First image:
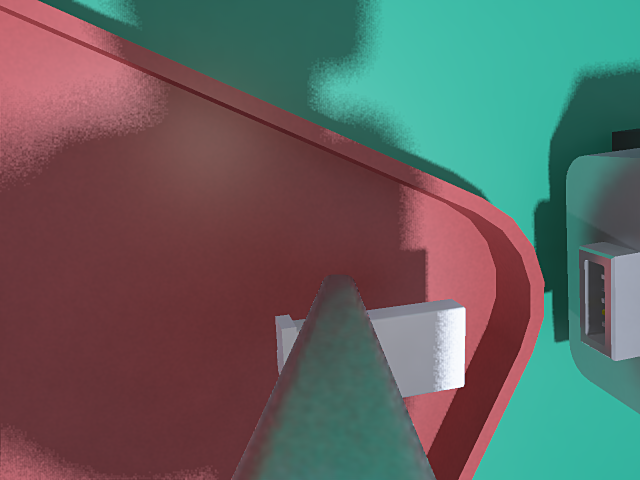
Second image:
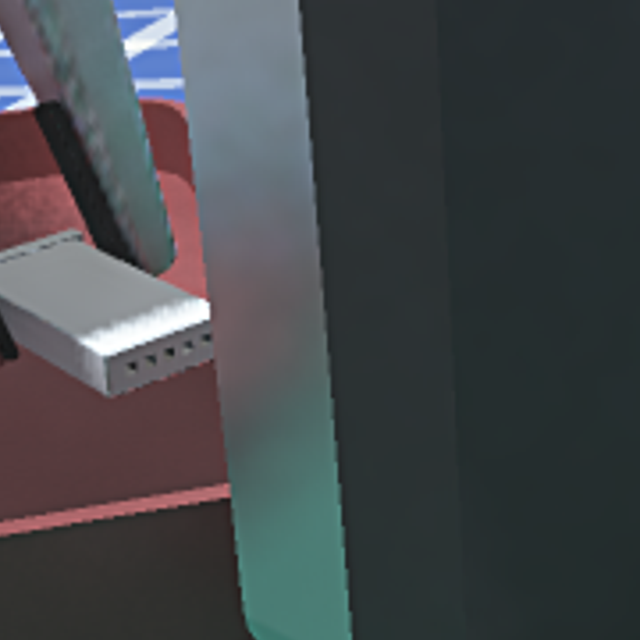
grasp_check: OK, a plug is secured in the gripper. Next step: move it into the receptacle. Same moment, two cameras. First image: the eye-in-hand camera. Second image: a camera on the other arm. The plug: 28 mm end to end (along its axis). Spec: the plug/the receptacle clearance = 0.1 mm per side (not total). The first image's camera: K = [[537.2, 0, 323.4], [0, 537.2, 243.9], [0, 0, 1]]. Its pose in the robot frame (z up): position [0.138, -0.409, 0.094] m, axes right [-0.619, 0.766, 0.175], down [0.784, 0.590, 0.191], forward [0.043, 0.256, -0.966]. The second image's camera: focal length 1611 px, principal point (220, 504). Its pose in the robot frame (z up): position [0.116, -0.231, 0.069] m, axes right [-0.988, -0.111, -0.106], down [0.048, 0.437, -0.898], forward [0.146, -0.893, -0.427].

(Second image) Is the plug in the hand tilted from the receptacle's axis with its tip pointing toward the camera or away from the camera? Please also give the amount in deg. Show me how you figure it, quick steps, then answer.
Tip at (169, 354)
20 mm back along its center line: (53, 292)
If it were straight, that would be at (44, 312)
The difference has a component of 2.3 px away from the camera
At about 8.49 px/mm, that's 2.3 / 8.49 = 0.3 mm
Its back end leans asin(0.3 / 20) = 1° that way, so its tip points toward the camera
Final answer: Toward, 1°

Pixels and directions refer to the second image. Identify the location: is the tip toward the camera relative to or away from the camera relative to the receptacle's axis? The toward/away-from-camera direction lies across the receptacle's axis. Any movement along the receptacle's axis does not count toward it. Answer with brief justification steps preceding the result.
The second image: tip at (169, 354), receptacle at (373, 407)
The first image: tip at (458, 342), receptacle at (594, 302)
Let g be the gap along the axis, d the offset away from the second image's camera, and s the offset downward in the second image
s ≈ 1.1 mm
In the second image it looks 18.5 mm out along the axis: 0.73 g - 0.68 d = 18.5
In the first image it looks 2.2 mm across the axis (down is positive): -0.99 d + 0.13 s = 2.2
Solving: g = 23.4 mm, d = -2.1 mm
Final answer: Toward

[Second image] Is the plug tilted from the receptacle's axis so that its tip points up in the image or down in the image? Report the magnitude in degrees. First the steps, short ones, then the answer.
Tip at (169, 354)
20 mm back along its center line: (53, 292)
If it were straight, that would be at (44, 312)
The difference has a component of 22.0 px up in the image
At about 10.33 px/mm, that's 22.0 / 10.33 = 2.1 mm
Its back end leans asin(2.1 / 20) = 6° that way, so its tip points down in the image
Final answer: Down, 6°

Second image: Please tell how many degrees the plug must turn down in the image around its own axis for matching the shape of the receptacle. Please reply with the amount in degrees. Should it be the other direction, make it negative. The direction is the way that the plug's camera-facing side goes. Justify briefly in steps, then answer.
Across its tip, its midline runs from (166, 331) to (171, 377)
Matched to the receptacle, that would run from (167, 330) to (171, 377)
So it's rolled about 2° down in the image
Final answer: -2

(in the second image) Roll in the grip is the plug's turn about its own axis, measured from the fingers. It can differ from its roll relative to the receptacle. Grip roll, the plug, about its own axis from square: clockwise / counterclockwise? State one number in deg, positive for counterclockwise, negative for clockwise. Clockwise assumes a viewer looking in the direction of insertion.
11

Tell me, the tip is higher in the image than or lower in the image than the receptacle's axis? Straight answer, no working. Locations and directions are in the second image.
Lower

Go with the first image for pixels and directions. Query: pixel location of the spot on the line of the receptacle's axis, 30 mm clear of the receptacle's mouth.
(415, 335)

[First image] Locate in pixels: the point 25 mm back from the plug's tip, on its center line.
(300, 367)

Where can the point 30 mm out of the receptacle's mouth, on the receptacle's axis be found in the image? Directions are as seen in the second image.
(145, 333)

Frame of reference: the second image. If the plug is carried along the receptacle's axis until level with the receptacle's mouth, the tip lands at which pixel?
(352, 415)

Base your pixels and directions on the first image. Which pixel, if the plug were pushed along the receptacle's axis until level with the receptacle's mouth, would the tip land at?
(595, 316)

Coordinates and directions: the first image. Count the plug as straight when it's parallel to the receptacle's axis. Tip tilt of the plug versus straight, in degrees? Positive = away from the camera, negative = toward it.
+6°

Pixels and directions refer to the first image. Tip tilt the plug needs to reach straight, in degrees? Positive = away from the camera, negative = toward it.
-6°
